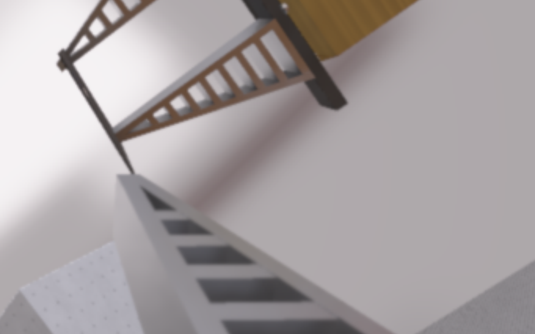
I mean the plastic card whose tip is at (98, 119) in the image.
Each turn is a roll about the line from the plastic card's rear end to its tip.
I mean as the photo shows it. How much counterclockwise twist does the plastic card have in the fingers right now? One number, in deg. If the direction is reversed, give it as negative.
-5.4

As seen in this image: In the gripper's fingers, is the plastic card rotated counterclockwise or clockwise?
clockwise

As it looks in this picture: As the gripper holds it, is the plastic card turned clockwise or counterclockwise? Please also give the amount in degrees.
clockwise, 5.4 degrees

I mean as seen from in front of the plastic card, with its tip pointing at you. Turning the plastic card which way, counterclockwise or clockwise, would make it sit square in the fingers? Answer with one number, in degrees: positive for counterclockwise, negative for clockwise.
5.4
